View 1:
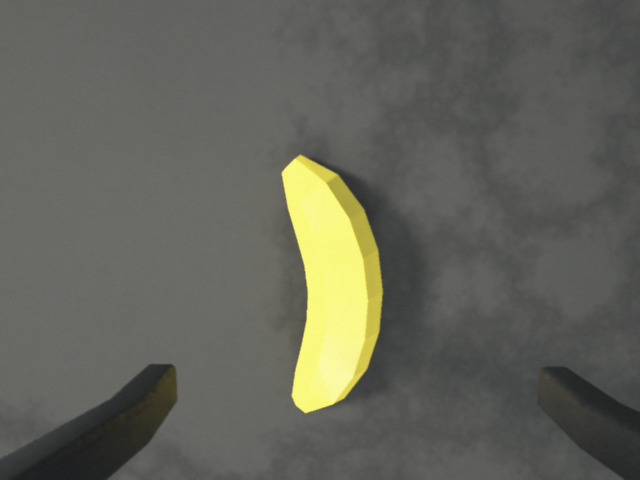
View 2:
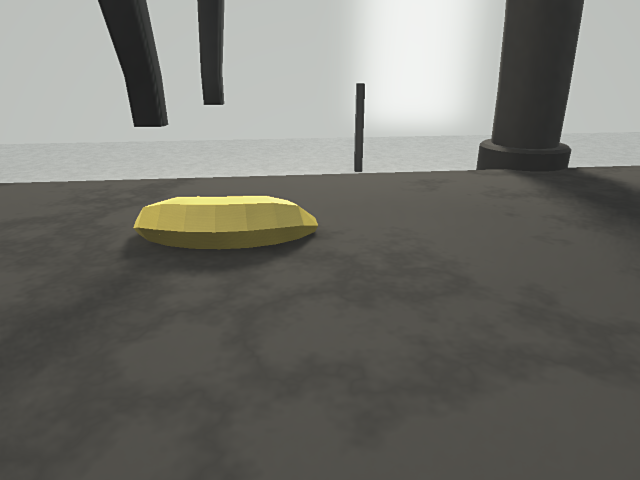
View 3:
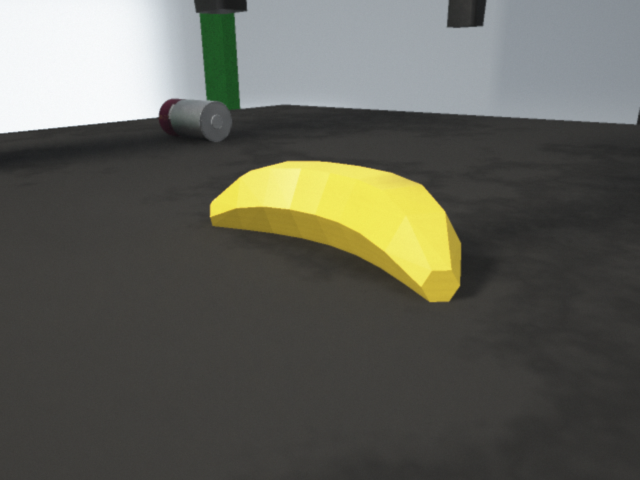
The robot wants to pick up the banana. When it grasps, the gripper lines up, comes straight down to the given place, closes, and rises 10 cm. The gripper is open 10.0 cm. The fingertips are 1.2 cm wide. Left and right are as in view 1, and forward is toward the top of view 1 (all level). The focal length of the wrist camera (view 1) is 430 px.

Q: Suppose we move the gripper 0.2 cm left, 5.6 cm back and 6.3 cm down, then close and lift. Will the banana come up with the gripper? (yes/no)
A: no

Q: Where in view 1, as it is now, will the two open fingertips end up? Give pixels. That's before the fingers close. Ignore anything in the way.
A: [226, 437] and [454, 439]

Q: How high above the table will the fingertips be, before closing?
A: 1.2 cm

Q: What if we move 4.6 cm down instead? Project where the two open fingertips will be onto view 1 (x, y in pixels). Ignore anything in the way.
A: [216, 328] and [477, 330]

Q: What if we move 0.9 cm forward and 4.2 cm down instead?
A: [213, 308] and [483, 309]
